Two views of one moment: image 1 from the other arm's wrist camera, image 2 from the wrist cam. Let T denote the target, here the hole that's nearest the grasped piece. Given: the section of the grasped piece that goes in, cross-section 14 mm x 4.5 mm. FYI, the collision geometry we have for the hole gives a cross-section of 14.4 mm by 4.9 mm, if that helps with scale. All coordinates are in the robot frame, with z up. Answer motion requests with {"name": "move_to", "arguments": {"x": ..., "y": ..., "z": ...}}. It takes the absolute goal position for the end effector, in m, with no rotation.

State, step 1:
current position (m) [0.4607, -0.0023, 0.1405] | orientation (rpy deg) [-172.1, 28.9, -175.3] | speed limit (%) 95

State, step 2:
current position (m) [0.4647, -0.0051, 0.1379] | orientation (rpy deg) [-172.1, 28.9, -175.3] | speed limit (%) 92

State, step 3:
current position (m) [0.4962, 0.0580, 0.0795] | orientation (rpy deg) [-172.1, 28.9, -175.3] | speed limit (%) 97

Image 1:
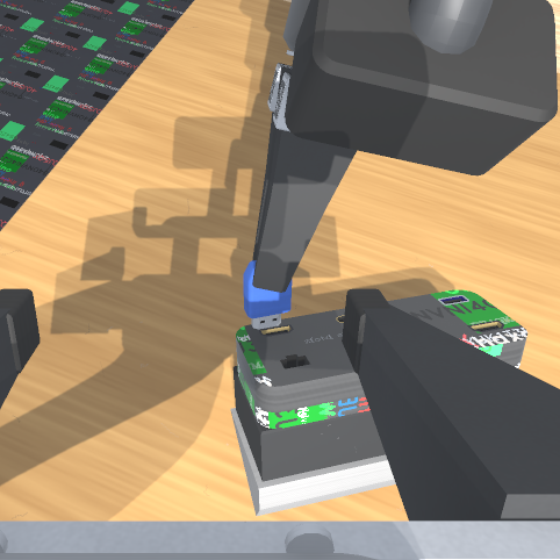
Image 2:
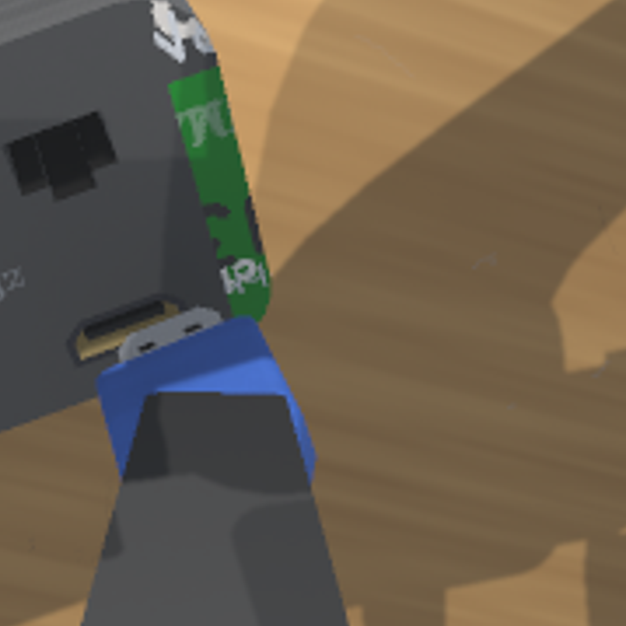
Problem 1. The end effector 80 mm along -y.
{"name": "move_to", "arguments": {"x": 0.4962, "y": -0.0220, "z": 0.0795}}

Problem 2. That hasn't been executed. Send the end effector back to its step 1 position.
{"name": "move_to", "arguments": {"x": 0.4607, "y": -0.0023, "z": 0.1405}}
